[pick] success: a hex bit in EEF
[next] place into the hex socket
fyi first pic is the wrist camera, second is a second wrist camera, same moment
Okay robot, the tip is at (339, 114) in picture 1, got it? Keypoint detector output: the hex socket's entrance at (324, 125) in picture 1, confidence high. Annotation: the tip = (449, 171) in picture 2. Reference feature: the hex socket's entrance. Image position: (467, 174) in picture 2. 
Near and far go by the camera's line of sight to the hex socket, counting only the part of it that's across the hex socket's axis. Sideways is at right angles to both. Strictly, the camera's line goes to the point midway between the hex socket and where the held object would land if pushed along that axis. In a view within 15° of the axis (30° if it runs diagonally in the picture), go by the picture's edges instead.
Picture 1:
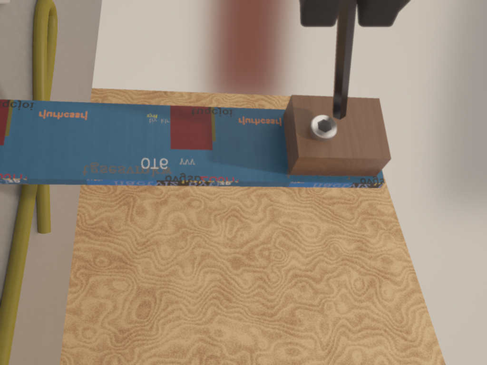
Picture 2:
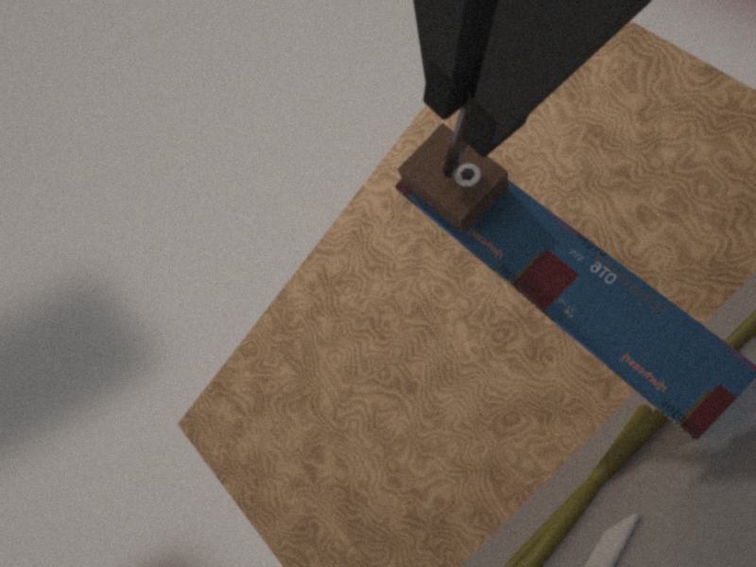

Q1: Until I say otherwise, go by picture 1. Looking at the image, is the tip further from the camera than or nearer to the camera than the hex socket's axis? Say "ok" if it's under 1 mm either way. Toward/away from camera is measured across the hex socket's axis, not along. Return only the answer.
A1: further
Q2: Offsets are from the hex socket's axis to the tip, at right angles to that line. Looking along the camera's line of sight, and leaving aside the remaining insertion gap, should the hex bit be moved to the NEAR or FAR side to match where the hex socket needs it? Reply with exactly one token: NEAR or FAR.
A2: NEAR
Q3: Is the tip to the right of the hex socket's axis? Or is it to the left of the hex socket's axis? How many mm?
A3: right, 2.5 mm
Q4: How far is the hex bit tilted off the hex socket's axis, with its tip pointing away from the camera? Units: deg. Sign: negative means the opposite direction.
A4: 8.2
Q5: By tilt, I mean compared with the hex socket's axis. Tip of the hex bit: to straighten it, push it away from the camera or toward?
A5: Toward
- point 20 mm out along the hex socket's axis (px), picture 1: (341, 94)
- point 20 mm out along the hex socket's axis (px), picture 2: (463, 148)
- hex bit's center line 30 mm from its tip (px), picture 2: (457, 146)
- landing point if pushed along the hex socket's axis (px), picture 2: (449, 173)
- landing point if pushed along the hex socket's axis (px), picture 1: (337, 116)
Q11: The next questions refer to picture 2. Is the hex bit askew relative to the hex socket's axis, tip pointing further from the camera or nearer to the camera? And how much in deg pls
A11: further, 13.1 degrees
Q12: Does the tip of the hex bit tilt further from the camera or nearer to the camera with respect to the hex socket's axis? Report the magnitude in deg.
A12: further, 13.1 degrees
